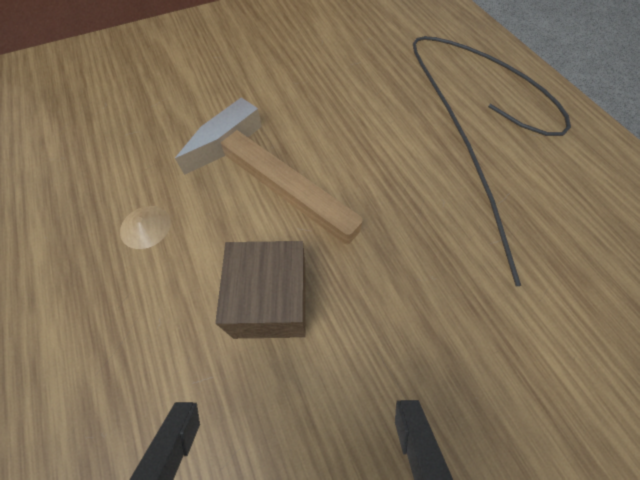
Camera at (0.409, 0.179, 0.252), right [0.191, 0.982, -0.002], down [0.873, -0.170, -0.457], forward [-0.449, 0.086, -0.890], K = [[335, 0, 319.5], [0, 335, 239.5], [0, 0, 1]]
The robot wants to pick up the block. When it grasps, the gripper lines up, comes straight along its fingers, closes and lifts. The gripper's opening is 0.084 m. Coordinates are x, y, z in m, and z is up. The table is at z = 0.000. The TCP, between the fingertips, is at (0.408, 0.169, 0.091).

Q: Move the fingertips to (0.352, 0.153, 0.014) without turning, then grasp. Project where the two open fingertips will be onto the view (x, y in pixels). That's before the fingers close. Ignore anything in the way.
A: (209, 329) and (329, 328)

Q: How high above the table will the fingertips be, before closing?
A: 0.014 m

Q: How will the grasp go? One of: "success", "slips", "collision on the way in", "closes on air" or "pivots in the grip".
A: success

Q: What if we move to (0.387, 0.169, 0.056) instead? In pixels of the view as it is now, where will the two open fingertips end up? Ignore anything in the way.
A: (218, 370) and (371, 369)

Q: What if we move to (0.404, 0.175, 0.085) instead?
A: (216, 402) and (403, 400)

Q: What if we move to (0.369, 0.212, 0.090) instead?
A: (285, 308) and (455, 307)

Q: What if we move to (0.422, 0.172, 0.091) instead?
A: (208, 449) and (413, 447)

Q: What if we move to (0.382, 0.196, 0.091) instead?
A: (255, 339) and (434, 338)

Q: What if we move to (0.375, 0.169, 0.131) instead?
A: (161, 315) and (390, 313)

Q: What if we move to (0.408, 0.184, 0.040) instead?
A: (254, 407) and (402, 405)
